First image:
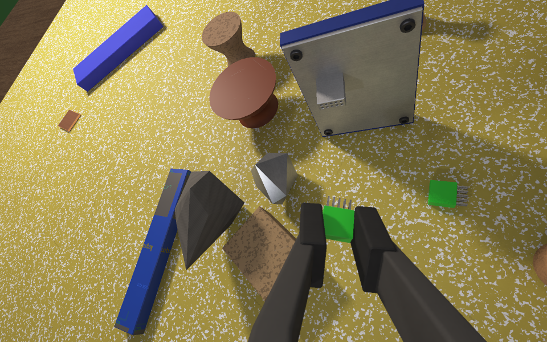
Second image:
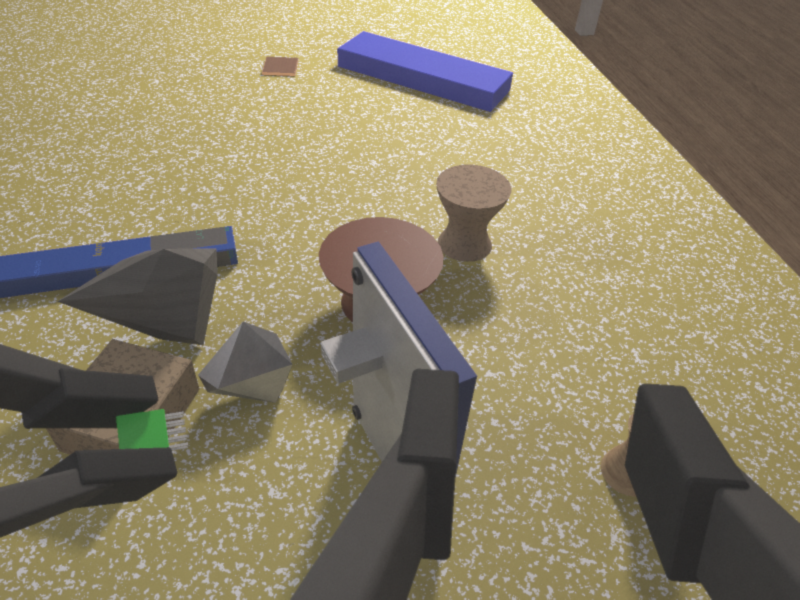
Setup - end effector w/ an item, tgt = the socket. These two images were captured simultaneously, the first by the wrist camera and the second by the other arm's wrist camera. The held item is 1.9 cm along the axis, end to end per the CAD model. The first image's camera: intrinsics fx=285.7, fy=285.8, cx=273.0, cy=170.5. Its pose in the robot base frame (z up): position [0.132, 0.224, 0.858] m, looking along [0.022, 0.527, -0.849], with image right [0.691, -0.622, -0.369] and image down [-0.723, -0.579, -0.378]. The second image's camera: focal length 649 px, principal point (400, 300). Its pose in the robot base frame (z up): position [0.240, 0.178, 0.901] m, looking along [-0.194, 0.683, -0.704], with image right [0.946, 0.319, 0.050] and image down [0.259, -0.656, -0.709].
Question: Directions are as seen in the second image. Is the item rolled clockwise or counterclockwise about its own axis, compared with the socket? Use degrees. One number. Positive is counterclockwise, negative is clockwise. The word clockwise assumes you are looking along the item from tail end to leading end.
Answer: -19
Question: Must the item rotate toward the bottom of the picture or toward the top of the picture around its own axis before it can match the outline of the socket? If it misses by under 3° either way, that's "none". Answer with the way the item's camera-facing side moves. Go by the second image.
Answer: Up
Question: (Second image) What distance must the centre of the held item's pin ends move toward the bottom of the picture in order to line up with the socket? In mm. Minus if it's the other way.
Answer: -5.0
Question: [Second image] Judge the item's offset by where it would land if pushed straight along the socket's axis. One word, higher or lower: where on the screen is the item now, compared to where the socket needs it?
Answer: lower
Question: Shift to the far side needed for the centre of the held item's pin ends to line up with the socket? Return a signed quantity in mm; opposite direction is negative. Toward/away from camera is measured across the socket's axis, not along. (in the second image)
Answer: -6.5
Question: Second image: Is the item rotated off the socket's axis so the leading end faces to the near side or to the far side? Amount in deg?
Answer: Far side, 4°
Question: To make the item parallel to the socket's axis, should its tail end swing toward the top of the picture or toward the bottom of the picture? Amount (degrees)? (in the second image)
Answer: Down, 11°
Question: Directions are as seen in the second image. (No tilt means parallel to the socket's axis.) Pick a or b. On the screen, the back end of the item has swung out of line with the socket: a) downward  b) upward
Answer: b
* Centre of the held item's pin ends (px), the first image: (339, 199)
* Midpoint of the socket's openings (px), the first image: (331, 104)
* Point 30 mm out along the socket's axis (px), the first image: (334, 156)
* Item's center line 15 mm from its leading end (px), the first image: (336, 229)
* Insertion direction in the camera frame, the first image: [0.04, -0.92, 0.39]
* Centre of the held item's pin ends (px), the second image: (185, 429)
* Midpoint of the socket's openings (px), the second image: (328, 362)
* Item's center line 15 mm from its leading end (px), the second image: (134, 438)
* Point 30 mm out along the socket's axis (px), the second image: (240, 393)
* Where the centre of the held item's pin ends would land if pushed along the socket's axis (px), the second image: (329, 378)
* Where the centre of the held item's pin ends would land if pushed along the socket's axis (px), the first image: (334, 113)
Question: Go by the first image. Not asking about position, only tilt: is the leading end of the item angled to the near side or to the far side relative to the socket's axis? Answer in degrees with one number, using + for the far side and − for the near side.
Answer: 9
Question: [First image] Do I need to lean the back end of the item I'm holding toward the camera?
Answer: No.
